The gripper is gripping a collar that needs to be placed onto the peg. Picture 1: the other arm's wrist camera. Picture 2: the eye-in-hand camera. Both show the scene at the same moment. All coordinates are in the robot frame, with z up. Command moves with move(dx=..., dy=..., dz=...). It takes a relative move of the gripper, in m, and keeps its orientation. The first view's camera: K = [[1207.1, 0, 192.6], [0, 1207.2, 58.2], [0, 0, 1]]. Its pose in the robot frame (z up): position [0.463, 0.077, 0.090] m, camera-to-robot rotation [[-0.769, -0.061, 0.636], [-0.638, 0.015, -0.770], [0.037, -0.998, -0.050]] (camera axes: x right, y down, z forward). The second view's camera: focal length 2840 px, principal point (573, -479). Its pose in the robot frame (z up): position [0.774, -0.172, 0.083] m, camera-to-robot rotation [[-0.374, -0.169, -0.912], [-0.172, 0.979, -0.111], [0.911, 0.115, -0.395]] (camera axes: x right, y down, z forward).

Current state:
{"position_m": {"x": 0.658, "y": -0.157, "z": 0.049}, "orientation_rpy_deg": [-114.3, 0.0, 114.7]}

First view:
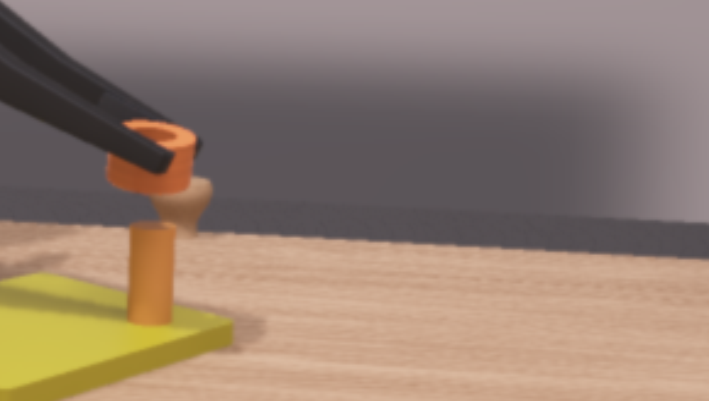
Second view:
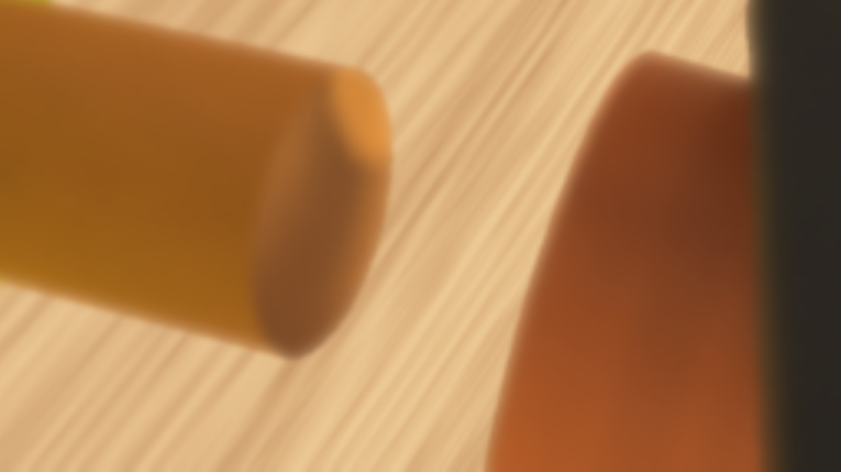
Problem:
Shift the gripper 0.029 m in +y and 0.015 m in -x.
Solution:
move(dx=-0.015, dy=0.029, dz=0.000)
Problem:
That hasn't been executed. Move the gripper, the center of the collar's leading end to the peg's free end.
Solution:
move(dx=-0.001, dy=-0.002, dz=-0.012)
